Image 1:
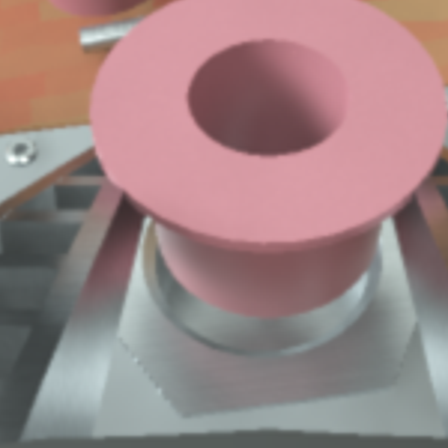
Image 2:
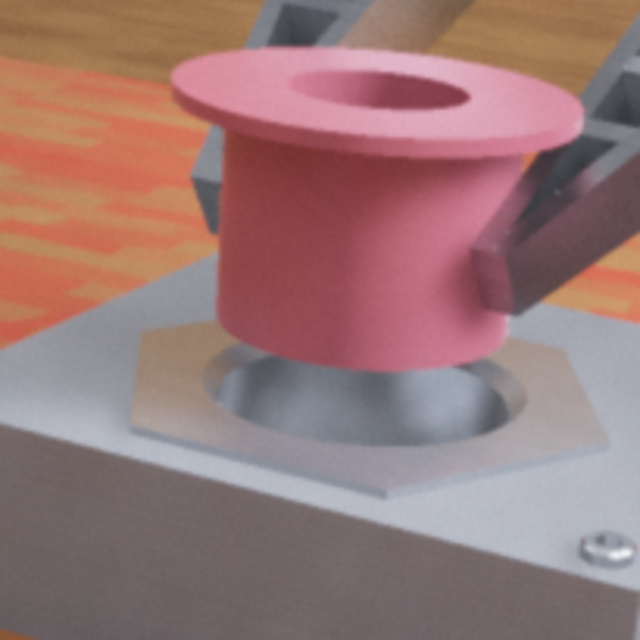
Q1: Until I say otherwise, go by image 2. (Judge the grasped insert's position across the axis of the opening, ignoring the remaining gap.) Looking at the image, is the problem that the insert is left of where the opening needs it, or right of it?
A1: It's left of it.

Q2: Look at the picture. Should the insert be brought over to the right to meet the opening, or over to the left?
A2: right
